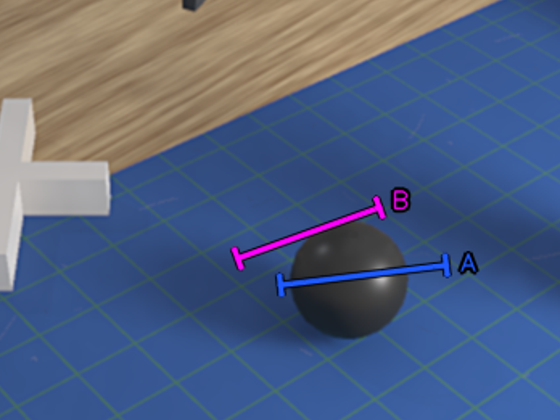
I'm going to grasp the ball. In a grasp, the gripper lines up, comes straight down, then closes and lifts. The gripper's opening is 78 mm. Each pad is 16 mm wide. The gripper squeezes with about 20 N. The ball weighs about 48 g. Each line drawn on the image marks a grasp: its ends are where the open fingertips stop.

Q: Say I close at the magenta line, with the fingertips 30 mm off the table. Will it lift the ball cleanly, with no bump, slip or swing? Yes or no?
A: No
